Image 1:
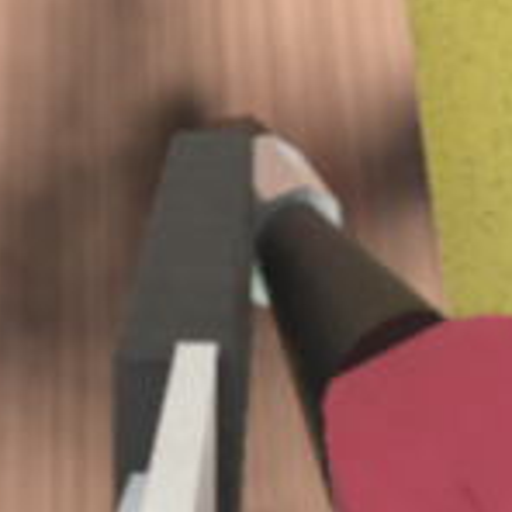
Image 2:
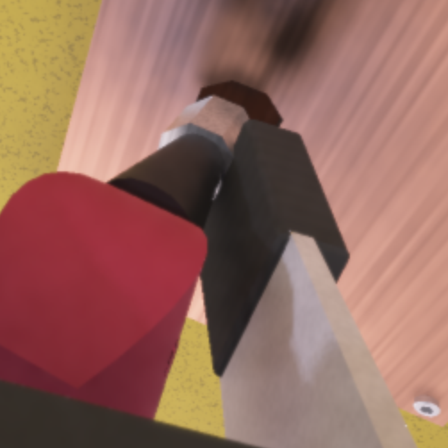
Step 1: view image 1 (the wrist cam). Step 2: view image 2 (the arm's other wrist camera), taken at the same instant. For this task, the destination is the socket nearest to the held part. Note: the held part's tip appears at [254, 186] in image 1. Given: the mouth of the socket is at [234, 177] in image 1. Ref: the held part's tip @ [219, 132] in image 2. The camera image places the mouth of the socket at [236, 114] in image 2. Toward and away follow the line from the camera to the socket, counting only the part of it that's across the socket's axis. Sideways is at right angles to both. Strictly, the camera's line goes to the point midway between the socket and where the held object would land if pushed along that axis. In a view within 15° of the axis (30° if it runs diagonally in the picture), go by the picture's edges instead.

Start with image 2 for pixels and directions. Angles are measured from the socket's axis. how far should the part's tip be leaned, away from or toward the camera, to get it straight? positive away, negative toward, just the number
-19°

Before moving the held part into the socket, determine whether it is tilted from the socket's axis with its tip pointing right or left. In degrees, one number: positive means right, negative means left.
+10

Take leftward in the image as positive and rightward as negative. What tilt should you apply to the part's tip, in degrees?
10°

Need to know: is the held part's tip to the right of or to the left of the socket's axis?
Left

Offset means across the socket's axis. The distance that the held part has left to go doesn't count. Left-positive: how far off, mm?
1.7 mm

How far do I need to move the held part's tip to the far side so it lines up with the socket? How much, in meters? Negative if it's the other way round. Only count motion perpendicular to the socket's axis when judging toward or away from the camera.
+0.0002
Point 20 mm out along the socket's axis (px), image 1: [260, 232]
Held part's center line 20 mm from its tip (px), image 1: [333, 314]
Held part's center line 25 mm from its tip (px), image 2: [156, 216]
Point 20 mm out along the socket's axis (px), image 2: [205, 219]
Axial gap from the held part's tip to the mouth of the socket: 0.0048 m
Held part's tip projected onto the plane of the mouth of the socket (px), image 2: [226, 110]
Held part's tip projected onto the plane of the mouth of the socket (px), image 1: [248, 176]

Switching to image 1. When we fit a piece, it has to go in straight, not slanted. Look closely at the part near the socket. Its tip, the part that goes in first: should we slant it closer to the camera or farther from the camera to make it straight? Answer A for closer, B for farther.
B

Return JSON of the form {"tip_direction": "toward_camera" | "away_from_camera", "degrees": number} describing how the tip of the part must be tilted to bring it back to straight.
{"tip_direction": "away_from_camera", "degrees": 21}
